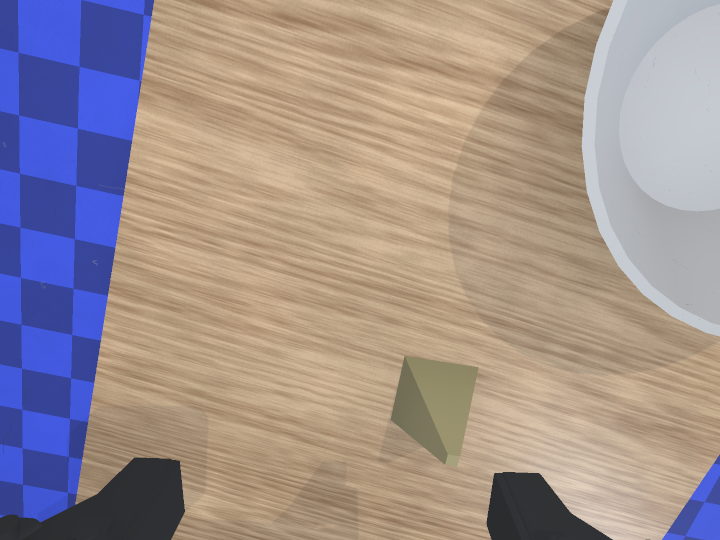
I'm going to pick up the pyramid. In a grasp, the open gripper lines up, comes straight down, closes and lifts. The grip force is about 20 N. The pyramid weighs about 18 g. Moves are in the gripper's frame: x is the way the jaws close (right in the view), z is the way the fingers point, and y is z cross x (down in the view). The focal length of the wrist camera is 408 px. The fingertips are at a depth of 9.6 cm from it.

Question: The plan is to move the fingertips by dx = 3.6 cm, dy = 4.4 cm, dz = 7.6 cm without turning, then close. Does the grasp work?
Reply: Yes
